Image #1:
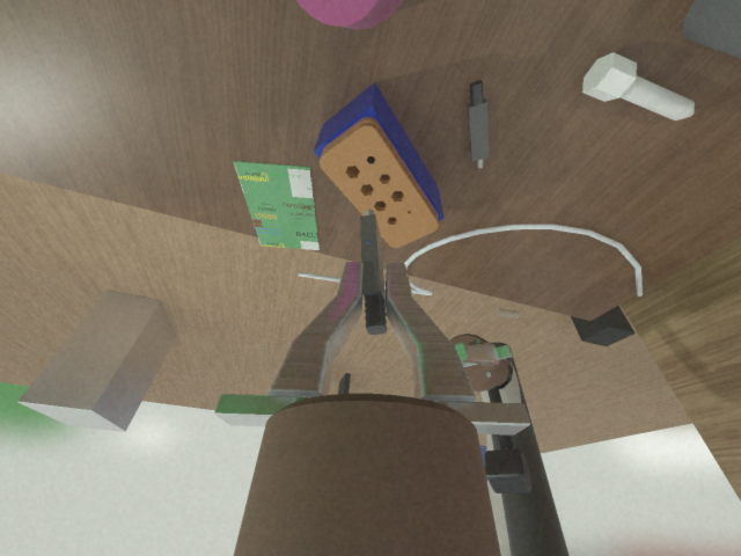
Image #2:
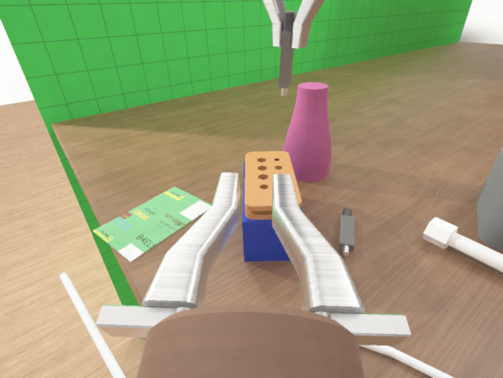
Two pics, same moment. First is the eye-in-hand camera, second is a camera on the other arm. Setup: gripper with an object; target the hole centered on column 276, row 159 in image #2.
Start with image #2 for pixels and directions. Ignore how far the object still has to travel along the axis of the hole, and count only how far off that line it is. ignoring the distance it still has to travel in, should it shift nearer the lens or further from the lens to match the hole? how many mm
nearer the lens, 3.3 mm

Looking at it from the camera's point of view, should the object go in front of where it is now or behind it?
front

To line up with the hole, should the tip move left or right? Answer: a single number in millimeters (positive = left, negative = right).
4.8

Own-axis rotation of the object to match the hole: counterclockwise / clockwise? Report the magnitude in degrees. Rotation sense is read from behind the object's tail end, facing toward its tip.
Can't tell exactly from this view: probably between 3 degrees counterclockwise and 38 degrees counterclockwise. A closer look or another angle would help.

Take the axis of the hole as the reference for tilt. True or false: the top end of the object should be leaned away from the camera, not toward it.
True

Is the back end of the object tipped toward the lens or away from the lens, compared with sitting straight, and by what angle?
Toward the lens, 7°

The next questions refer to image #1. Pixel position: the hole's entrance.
(371, 160)

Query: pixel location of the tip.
(369, 212)

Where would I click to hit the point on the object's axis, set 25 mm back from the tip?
(371, 249)

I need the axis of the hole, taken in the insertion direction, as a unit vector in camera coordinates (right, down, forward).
[0.05, -0.77, 0.64]

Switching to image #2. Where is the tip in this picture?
(283, 95)

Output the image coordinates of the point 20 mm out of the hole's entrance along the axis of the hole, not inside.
(277, 141)

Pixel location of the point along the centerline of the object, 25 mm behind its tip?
(286, 66)

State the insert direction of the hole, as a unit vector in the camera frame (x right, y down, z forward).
[0.02, 0.84, 0.54]

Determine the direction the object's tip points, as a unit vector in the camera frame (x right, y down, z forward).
[0.00, 0.77, 0.63]

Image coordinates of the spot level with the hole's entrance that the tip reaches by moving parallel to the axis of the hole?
(281, 158)

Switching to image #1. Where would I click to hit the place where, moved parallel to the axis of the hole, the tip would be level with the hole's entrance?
(374, 152)

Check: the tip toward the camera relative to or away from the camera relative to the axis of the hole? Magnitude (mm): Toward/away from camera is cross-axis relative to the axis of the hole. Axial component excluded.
5.4 mm toward

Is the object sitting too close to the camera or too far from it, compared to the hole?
Too close
